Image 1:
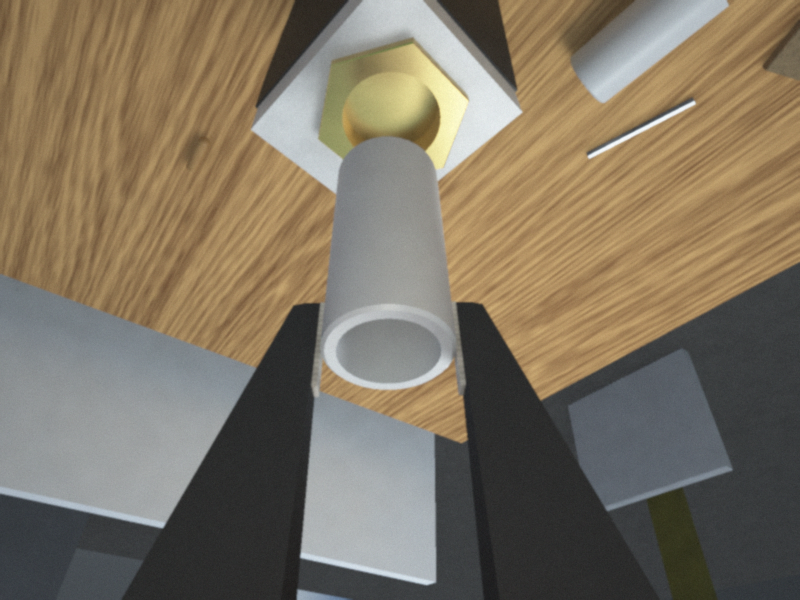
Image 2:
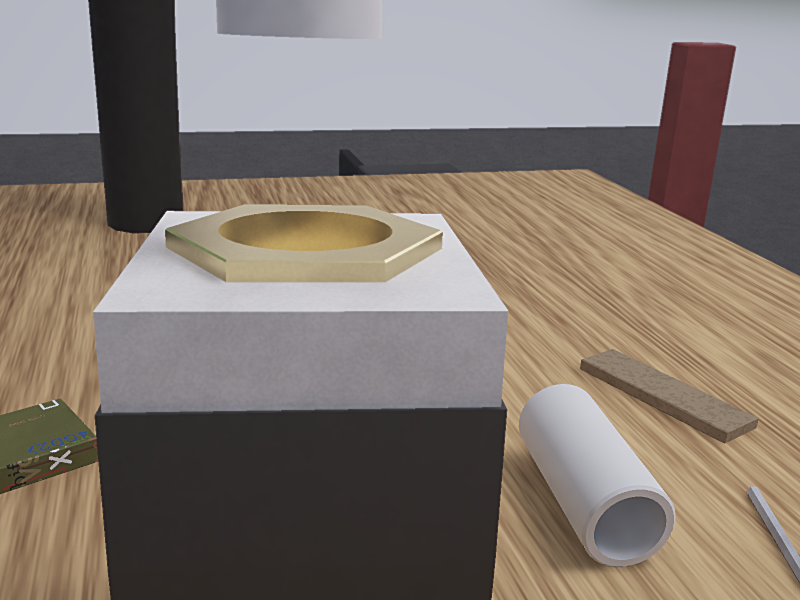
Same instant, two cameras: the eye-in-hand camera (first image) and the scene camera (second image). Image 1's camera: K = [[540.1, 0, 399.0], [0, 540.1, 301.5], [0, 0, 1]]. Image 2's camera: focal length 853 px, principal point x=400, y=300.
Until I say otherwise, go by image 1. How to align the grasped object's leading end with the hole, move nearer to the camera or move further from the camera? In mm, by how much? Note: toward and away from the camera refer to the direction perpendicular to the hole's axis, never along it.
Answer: 0.0 mm
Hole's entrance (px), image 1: x=391, y=120
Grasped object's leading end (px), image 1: x=387, y=181
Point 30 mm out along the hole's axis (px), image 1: x=392, y=160
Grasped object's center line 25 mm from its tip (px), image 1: x=387, y=225
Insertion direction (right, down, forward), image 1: [-0.02, -0.73, 0.68]
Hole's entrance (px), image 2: x=306, y=229
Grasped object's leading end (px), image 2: x=300, y=36
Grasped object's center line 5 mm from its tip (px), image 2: x=300, y=11
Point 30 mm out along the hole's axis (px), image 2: x=306, y=98
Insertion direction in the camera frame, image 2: [-0.03, 0.95, 0.31]
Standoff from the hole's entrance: 43.2 mm
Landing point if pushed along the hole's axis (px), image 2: x=300, y=230
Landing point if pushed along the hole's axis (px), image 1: x=387, y=120

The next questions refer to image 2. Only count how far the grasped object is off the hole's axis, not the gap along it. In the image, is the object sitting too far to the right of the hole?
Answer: No

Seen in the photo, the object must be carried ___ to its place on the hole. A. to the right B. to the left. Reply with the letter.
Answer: A
